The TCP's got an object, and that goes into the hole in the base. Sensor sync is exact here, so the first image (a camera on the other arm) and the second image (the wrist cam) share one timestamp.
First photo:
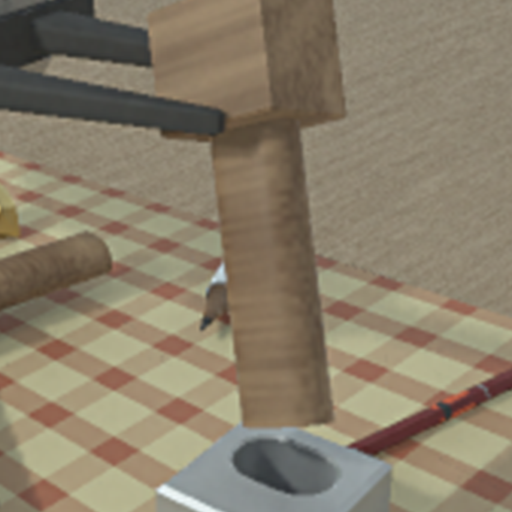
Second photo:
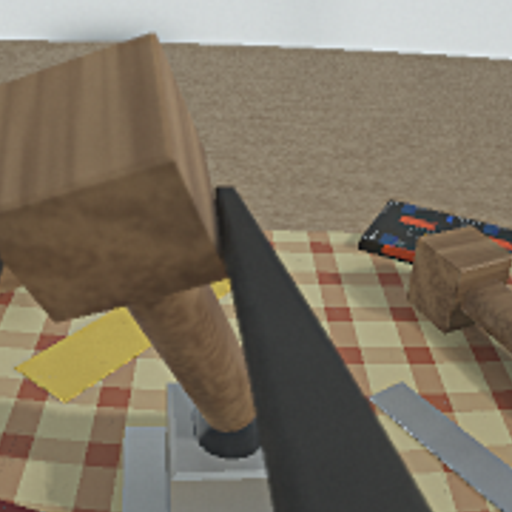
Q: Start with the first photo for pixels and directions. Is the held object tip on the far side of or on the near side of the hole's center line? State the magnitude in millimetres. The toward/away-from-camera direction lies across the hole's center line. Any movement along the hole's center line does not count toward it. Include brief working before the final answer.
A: The first photo: leading end at (287, 423), hole at (284, 463)
The second photo: leading end at (228, 392), hole at (229, 423)
Let g be the gap along the axis, d the offset away from the first photo's camera, and s the offset to the right in the first photo
s ≈ 0.7 mm
In the first photo it looks 11.7 mm out along the axis: 0.8 g + 0.6 d = 11.7
In the second photo it looks 10.1 mm out along the axis: 0.73 g - 0.44 d + 0.52 s = 10.1
Solving: g = 13.9 mm, d = 1.0 mm
=> 1.0 mm to the far side
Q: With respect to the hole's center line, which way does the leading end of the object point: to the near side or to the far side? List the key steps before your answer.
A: If it were straight, the object would be seen about 55° from end-on
It's seen about 84° from end-on
Its rear end leans 84 - 55 = 29° to the far side, so its leading end points to the near side
=> Near side
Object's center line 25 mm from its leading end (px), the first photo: (278, 338)
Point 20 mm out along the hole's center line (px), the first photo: (285, 407)
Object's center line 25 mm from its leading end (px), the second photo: (208, 358)
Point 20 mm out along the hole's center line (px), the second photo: (233, 378)
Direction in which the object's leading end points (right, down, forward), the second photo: [0.34, 0.68, 0.65]
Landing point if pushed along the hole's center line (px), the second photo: (225, 423)
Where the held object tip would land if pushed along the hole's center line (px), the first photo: (286, 462)
